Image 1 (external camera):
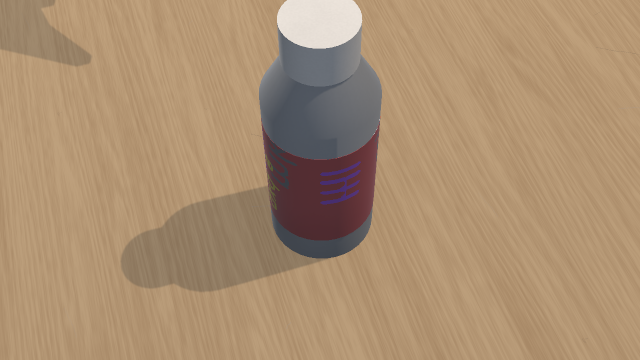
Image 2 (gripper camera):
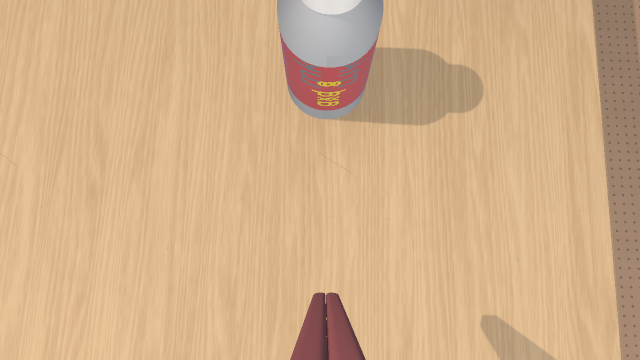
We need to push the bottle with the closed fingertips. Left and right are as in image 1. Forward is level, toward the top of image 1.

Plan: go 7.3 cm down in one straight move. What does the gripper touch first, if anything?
Nothing
